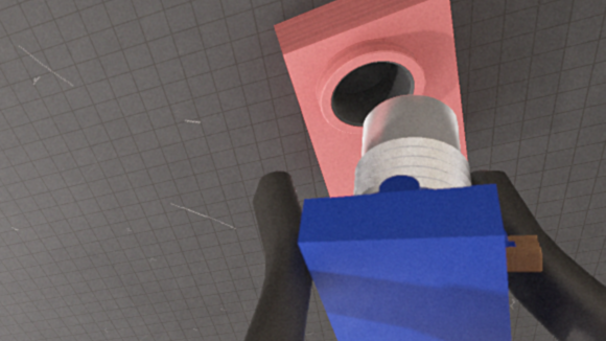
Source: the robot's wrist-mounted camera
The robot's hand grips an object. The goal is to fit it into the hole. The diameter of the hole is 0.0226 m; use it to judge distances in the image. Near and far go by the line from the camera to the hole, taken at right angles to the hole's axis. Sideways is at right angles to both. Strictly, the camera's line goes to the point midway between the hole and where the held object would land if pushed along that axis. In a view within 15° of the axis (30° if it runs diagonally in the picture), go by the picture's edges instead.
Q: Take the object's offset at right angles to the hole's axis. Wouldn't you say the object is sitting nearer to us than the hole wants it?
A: Yes
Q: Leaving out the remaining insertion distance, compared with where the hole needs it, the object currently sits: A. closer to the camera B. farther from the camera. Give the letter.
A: A
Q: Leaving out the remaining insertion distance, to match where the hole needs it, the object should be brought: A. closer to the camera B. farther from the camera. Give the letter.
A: B
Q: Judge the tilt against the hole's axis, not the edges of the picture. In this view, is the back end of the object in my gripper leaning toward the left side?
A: Yes
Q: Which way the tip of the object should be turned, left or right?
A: It should be turned to the left.
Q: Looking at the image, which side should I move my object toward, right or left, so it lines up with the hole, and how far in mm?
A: Left, 4.6 mm
